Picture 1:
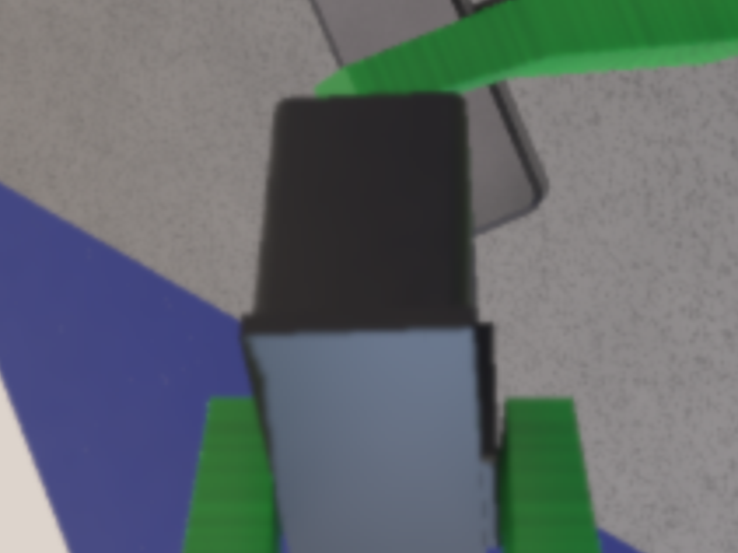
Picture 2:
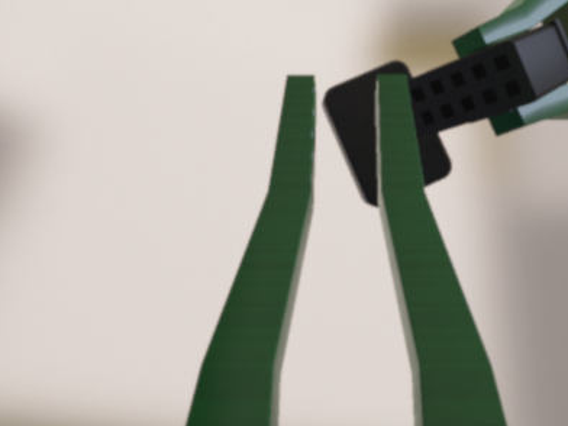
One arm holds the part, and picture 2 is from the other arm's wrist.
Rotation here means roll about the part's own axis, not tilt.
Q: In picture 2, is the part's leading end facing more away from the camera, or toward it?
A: Toward
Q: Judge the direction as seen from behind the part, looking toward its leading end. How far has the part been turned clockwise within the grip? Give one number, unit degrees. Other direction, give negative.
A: -4
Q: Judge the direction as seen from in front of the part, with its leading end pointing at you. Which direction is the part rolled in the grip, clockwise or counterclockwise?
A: Clockwise
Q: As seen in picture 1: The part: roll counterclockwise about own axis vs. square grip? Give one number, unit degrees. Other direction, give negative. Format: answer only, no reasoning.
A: 4
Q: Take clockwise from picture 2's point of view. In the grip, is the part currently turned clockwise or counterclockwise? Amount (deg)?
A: Clockwise, 4 degrees
